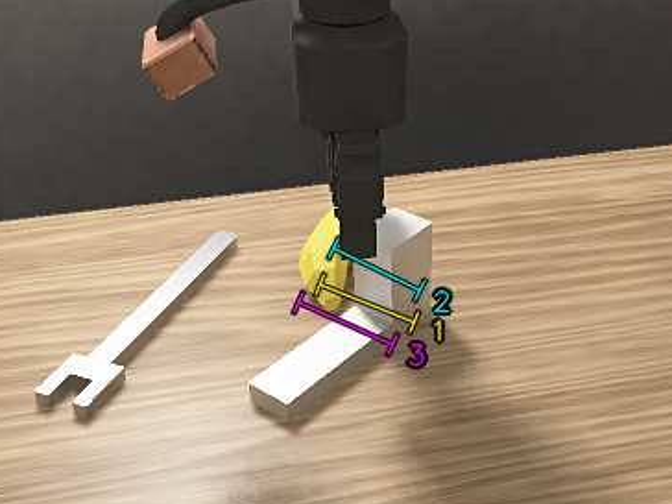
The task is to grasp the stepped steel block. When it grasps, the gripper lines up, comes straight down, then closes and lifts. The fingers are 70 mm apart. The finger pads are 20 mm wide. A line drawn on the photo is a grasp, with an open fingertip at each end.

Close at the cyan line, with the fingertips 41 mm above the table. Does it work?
Yes
